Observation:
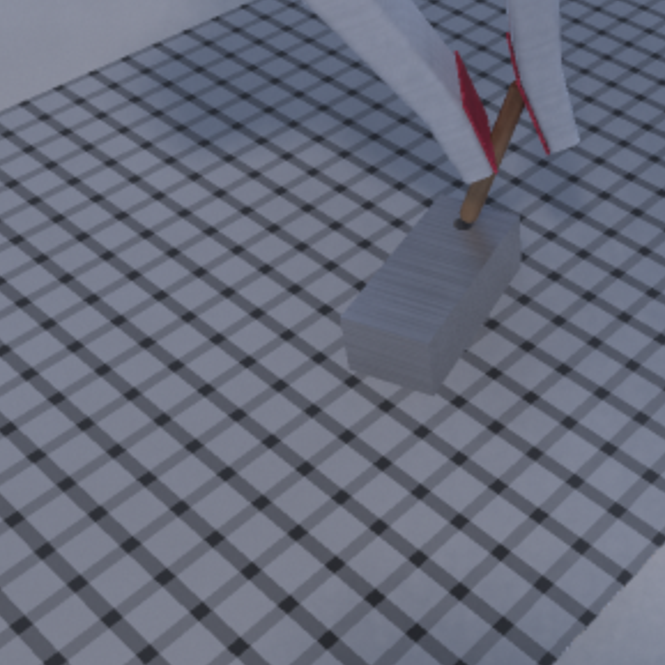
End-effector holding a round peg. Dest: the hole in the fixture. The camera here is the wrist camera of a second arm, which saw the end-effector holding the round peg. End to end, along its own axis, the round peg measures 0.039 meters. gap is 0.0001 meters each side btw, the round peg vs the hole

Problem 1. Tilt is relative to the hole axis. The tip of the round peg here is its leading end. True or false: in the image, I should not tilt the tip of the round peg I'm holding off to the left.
True
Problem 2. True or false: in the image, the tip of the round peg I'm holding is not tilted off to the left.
False
